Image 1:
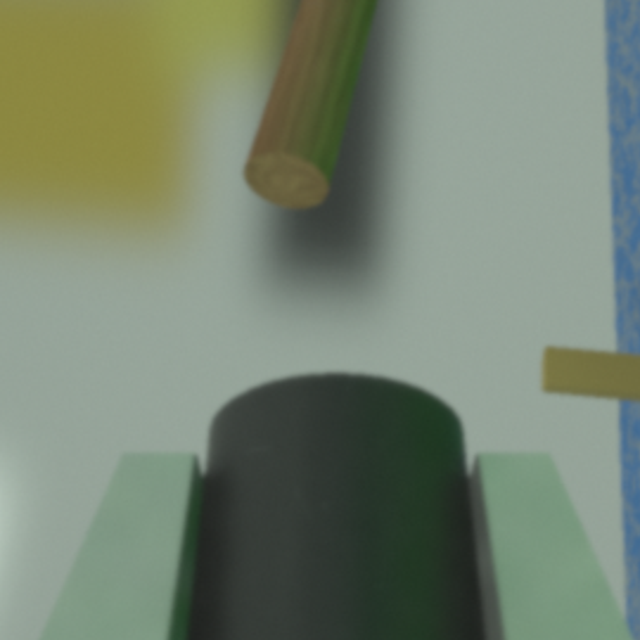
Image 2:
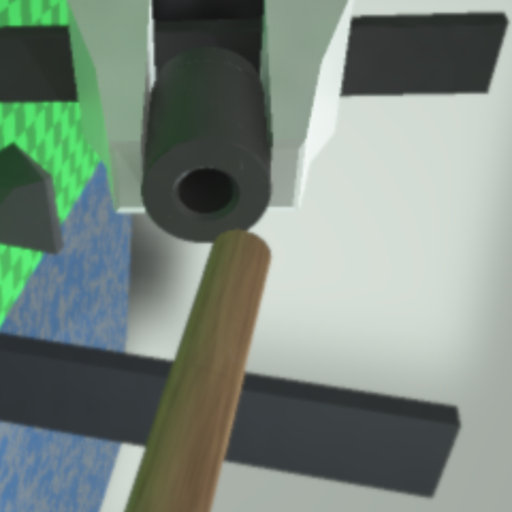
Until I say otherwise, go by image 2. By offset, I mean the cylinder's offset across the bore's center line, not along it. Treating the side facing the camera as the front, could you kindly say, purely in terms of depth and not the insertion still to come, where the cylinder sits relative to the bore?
In front of it

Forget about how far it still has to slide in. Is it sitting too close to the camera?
Yes

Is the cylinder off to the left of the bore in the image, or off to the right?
It's off to the right.

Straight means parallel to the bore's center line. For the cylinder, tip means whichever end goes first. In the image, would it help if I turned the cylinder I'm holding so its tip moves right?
No

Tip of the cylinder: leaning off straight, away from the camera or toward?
Away
